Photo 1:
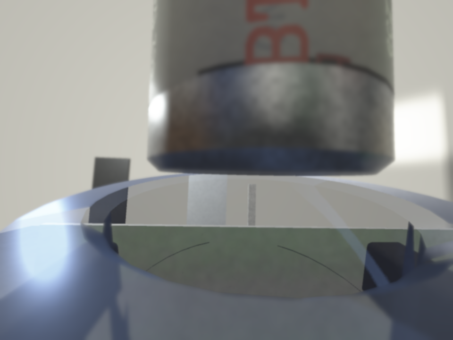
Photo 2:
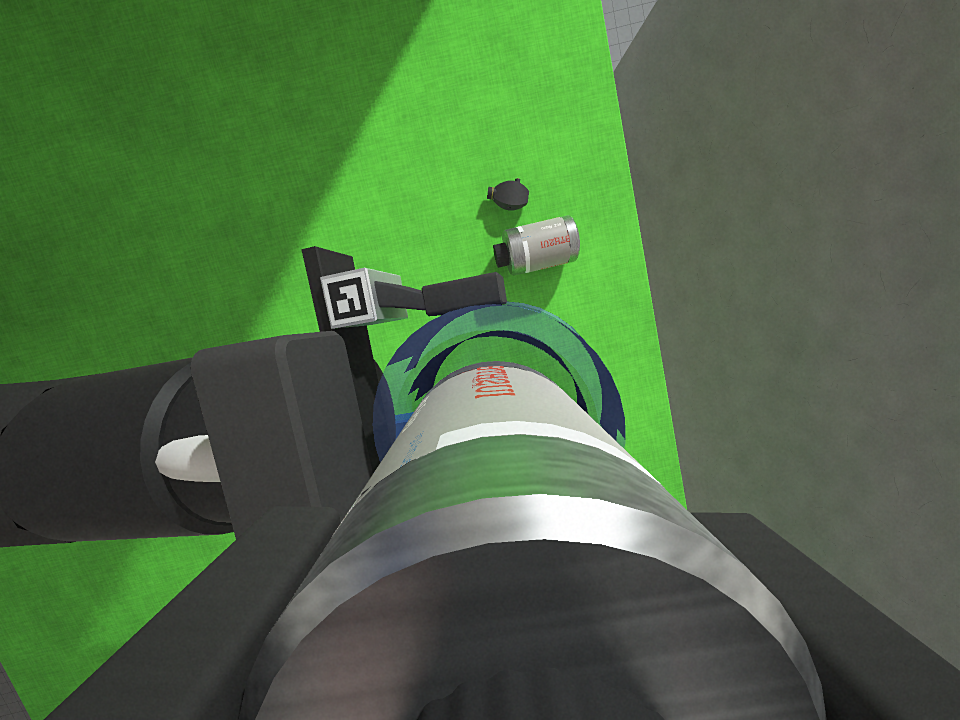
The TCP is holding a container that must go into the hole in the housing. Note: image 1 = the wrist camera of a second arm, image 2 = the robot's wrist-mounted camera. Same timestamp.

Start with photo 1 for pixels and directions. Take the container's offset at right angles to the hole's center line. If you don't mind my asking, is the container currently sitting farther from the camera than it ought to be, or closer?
farther
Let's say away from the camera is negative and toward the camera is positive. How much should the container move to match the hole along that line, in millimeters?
+1 mm
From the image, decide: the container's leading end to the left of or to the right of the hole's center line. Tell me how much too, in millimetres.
right, 2 mm
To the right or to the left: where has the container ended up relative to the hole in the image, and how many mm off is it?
To the right, 2 mm
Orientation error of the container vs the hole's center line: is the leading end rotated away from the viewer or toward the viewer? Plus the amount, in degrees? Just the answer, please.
toward, 8.8 degrees
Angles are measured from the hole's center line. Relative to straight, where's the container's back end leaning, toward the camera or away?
It's leaning away from the camera.
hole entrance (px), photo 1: [246, 188]
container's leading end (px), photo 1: [255, 174]
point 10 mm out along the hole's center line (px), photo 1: [246, 145]
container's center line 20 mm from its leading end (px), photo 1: [256, 91]
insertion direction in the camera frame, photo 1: [0.00, 0.99, 0.11]
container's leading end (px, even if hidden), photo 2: [495, 444]
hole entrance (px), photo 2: [492, 432]
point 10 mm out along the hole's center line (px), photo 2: [487, 446]
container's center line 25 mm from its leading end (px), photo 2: [500, 491]
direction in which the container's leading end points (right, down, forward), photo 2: [0.00, -0.14, 0.99]
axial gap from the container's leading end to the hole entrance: 3 mm
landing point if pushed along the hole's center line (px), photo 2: [496, 439]
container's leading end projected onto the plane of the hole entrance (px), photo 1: [254, 187]
